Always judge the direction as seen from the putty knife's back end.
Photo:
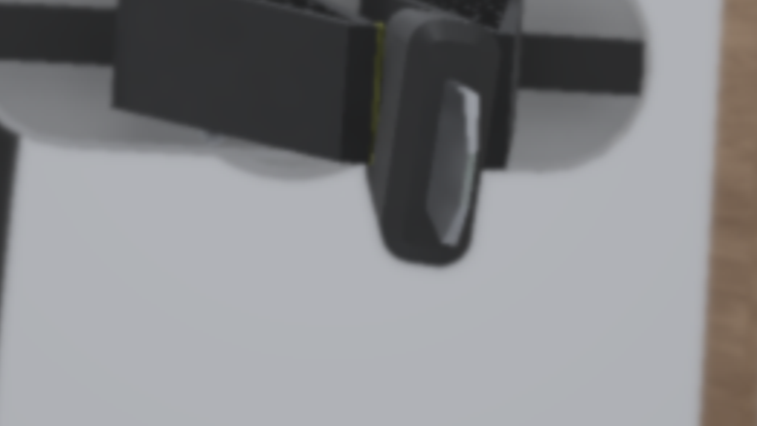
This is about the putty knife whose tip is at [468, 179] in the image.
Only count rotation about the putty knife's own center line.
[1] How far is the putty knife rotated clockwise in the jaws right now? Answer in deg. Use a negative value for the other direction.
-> -5
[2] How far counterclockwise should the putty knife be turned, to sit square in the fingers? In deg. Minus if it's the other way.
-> -5
